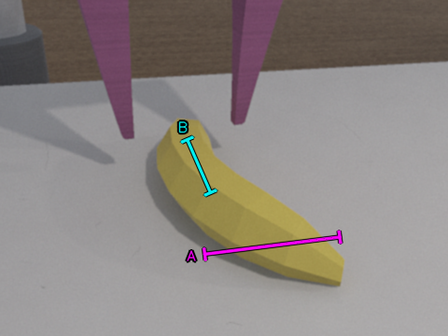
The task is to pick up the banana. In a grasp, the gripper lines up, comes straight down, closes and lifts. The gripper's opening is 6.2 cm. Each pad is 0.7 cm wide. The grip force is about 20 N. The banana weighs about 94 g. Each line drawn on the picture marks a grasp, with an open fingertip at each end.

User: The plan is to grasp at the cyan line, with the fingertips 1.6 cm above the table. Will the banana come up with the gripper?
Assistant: No.
